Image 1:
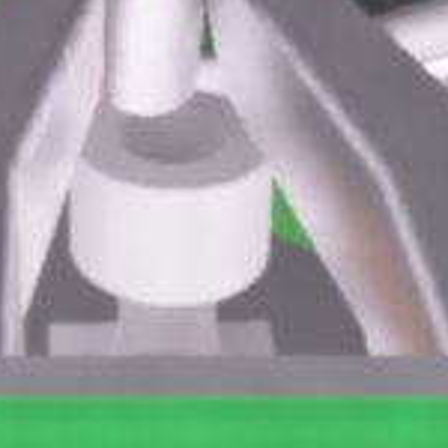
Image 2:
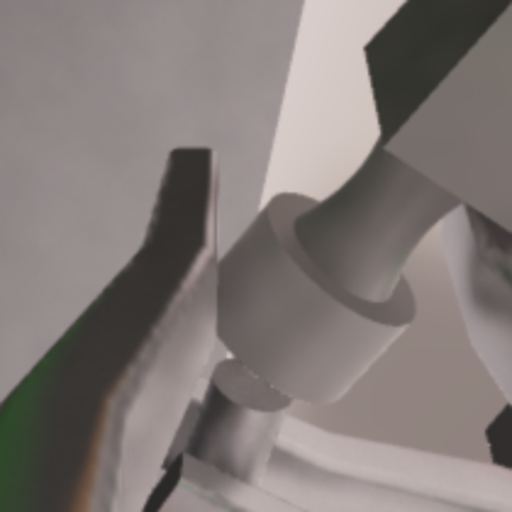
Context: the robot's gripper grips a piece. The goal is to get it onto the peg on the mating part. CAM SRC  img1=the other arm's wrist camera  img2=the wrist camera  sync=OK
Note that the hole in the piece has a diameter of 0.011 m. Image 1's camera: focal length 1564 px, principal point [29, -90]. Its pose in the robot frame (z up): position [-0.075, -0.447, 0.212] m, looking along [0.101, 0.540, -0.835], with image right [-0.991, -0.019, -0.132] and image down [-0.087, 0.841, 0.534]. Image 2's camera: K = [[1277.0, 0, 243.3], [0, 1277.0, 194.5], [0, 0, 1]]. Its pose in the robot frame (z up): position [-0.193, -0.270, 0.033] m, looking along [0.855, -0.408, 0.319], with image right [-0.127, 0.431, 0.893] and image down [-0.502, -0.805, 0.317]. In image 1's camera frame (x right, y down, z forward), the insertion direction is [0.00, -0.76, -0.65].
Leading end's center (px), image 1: [171, 135]
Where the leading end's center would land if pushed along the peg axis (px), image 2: [249, 399]
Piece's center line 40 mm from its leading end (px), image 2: [501, 77]
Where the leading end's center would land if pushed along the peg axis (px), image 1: [176, 71]
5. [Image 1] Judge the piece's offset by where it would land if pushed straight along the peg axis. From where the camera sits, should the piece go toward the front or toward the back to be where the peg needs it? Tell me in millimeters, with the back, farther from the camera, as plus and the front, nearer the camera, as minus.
-1 mm
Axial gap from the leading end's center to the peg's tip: 9 mm
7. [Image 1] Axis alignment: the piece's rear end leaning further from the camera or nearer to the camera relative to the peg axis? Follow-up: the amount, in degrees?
Nearer, 18 deg
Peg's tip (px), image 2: [253, 384]
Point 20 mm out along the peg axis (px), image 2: [306, 248]
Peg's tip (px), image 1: [144, 75]
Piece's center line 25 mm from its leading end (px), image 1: [166, 335]
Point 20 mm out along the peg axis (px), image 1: [135, 204]
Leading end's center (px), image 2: [273, 336]
